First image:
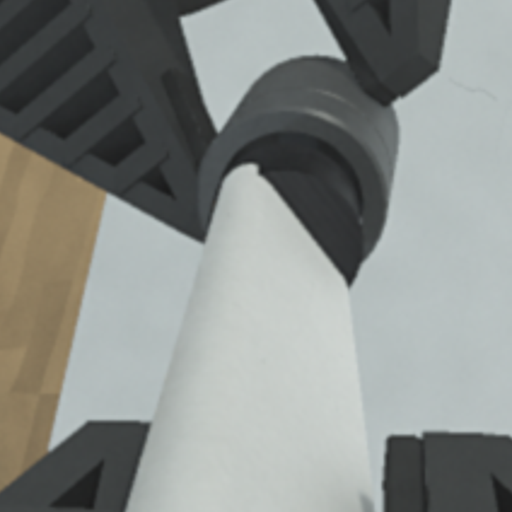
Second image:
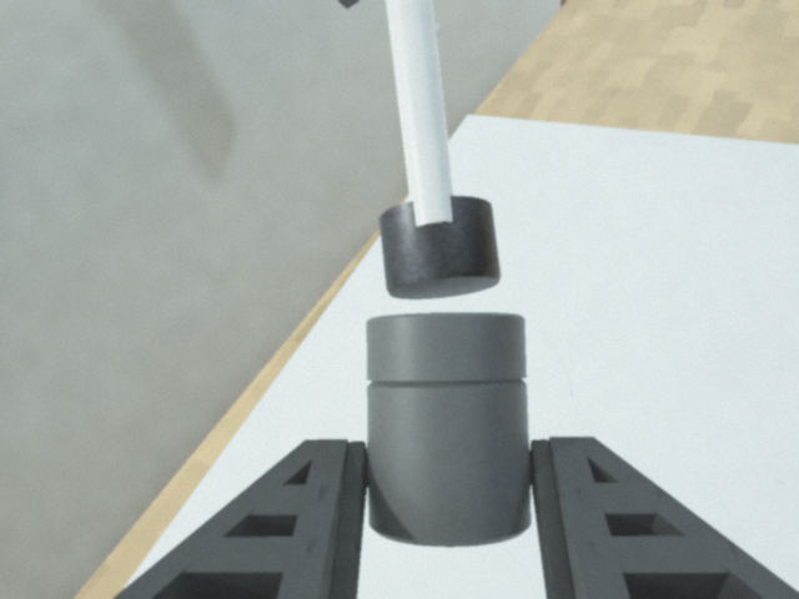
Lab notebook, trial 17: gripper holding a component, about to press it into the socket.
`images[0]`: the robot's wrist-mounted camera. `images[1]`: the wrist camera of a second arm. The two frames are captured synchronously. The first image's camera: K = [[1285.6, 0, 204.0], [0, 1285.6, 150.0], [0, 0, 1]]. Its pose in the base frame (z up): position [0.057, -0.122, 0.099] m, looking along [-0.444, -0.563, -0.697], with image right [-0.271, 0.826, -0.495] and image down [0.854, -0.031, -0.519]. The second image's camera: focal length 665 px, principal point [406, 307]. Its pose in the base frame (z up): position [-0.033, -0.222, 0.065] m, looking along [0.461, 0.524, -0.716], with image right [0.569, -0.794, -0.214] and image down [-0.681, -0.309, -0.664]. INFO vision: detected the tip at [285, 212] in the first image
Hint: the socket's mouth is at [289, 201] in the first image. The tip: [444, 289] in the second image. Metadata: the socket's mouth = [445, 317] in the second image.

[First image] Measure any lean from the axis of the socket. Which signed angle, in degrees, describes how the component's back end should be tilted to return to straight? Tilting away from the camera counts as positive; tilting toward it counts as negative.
+3°
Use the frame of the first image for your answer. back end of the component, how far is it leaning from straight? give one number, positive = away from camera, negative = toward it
-3°
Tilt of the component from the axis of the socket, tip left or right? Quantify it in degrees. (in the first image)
left, 6 degrees
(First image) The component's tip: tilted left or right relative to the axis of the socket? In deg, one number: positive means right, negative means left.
-6
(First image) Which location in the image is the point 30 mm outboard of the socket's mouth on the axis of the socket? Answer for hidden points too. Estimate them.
[238, 330]
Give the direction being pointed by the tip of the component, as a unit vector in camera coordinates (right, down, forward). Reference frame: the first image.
[0.08, -0.27, 0.96]
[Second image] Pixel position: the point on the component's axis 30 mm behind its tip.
[416, 54]
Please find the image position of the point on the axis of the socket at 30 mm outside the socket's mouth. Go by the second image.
[439, 71]
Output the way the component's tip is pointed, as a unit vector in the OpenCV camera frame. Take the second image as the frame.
[0.10, 0.98, -0.15]
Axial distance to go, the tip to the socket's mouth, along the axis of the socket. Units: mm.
3.4 mm
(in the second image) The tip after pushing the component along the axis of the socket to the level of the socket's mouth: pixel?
[444, 317]
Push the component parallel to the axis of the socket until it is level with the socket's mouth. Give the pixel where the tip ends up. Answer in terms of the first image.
[290, 201]
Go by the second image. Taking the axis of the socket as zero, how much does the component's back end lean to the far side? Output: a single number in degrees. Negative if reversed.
+4
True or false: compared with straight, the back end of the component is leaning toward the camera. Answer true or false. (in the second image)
false
